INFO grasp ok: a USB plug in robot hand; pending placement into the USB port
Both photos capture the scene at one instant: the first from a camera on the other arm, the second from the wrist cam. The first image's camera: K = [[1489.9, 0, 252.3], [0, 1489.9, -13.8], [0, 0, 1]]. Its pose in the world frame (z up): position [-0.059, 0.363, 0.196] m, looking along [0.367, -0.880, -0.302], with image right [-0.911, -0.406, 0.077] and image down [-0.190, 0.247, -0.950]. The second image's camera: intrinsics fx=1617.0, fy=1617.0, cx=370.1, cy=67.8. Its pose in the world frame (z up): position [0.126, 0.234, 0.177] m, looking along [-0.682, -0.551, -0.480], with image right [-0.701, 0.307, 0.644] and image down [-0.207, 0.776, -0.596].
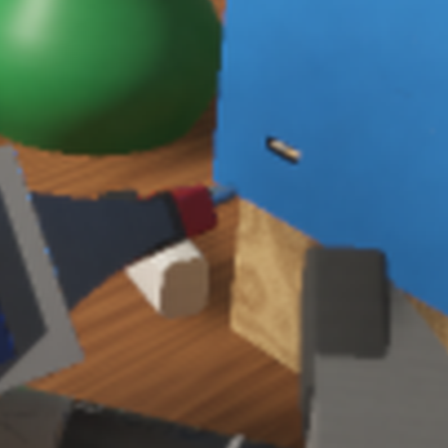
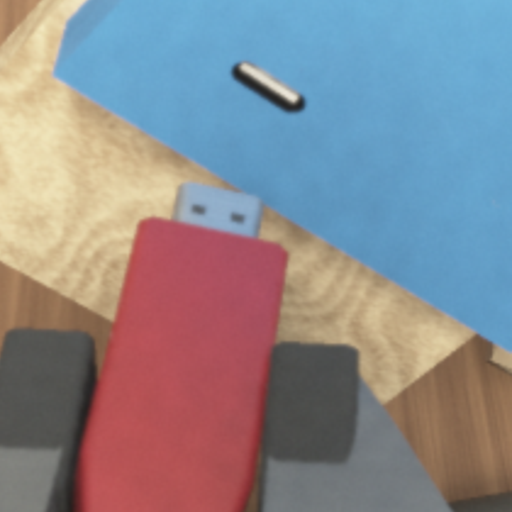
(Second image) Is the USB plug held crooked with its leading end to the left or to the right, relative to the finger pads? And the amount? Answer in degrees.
right, 3 degrees
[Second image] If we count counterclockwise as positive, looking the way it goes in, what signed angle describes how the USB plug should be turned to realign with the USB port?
-27°
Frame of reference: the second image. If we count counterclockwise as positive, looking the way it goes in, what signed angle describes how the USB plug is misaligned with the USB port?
27°
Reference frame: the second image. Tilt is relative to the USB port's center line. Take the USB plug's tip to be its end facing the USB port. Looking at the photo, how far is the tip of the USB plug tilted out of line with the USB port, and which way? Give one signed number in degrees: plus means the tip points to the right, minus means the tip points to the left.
3°
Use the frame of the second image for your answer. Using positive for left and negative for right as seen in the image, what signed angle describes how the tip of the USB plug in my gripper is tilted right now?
-3°
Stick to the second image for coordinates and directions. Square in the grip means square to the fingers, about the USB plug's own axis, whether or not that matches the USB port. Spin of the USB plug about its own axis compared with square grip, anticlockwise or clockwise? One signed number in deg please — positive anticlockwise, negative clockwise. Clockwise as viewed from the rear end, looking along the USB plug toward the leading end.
-10
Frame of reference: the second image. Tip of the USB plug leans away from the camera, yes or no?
No
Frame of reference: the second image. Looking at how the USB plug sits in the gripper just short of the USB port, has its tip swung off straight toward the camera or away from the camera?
Its tip has swung 5° toward the camera.
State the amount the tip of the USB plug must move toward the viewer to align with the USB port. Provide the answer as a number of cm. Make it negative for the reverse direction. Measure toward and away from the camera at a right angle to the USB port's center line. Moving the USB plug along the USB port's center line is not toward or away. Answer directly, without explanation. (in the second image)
0.4
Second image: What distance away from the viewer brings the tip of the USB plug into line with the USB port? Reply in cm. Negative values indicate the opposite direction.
-0.4
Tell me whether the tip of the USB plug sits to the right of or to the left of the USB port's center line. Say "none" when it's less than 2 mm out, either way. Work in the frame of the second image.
left
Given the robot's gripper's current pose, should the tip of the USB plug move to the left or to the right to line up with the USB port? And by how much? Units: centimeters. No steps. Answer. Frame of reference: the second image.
right, 0.3 cm
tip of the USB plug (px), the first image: (224, 192)
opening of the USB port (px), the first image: (281, 150)
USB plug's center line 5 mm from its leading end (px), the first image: (200, 202)
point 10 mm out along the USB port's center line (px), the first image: (237, 163)
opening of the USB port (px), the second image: (268, 87)
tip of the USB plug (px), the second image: (221, 195)
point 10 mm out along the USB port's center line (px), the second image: (262, 155)
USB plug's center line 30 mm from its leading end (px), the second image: (166, 472)
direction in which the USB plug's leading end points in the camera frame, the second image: [0.08, -0.68, 0.73]
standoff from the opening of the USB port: 1.2 cm
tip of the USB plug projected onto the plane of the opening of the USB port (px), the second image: (231, 114)
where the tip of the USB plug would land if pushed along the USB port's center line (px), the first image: (276, 176)
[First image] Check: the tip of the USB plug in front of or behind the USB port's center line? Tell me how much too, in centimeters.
behind, 0.3 cm
